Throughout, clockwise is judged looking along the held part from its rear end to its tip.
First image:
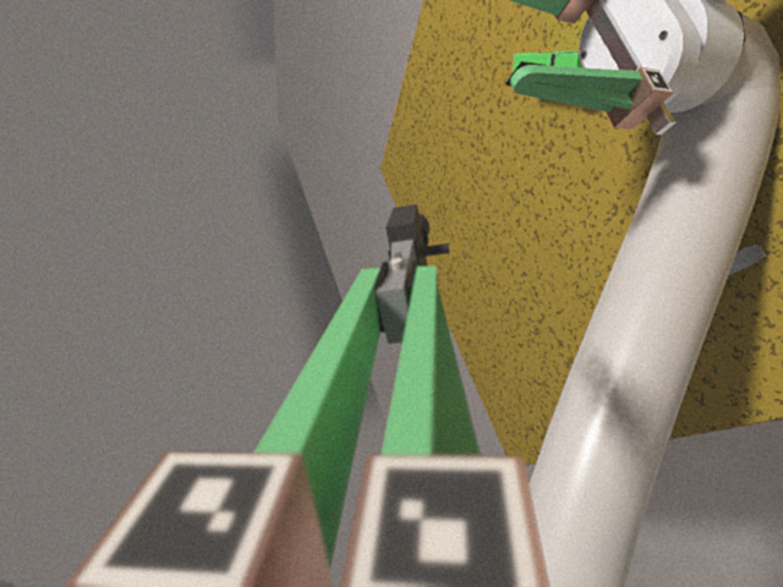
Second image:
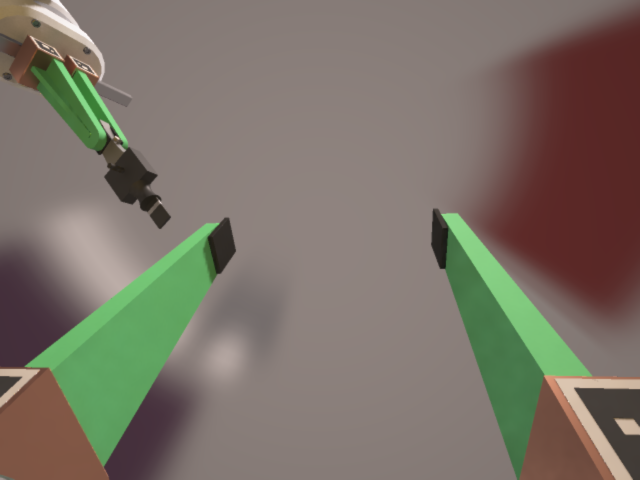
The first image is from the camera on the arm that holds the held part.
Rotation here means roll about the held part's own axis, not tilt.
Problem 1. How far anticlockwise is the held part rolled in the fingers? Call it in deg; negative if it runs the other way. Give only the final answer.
6
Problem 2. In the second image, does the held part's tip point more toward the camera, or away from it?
Toward
